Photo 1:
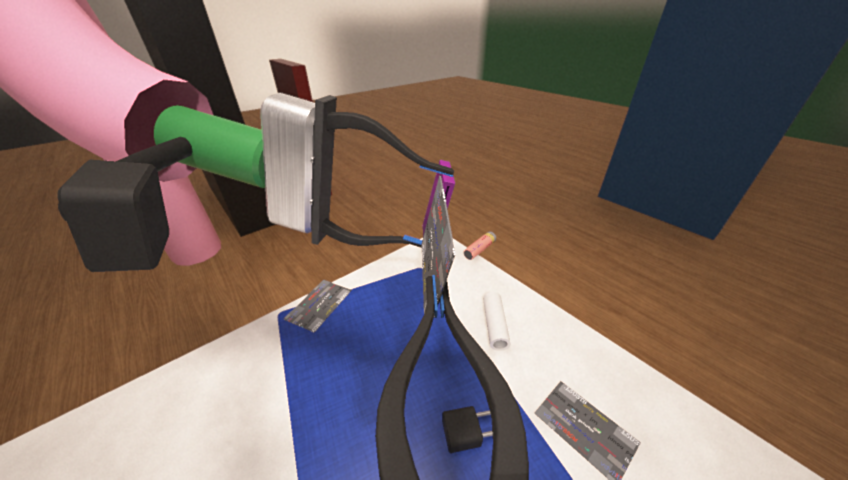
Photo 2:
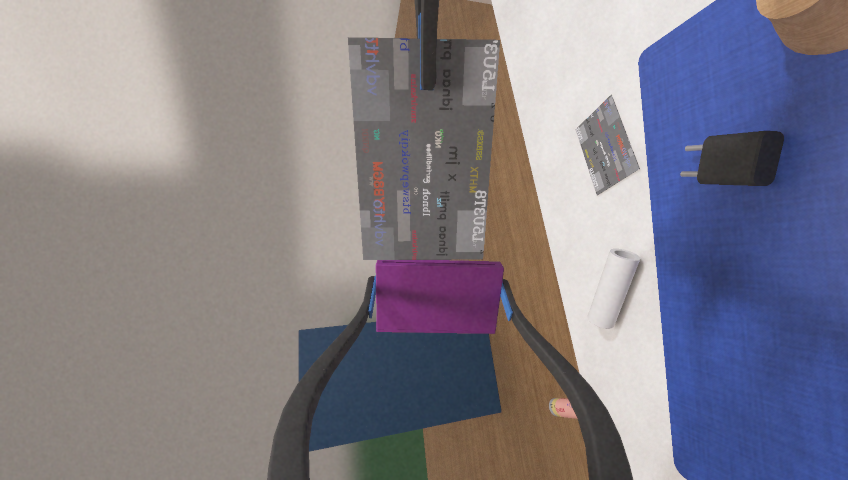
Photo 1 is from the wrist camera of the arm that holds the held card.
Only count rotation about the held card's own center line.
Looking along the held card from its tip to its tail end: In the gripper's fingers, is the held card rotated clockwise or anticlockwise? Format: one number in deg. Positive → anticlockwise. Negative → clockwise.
10.8
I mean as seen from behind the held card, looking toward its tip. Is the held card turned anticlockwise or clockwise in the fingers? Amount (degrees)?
Clockwise, 10.8°
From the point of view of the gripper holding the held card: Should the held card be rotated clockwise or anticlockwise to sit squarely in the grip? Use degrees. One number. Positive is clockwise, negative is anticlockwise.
-10.8
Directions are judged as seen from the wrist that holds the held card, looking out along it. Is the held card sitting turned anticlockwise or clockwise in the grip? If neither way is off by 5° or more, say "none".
Clockwise
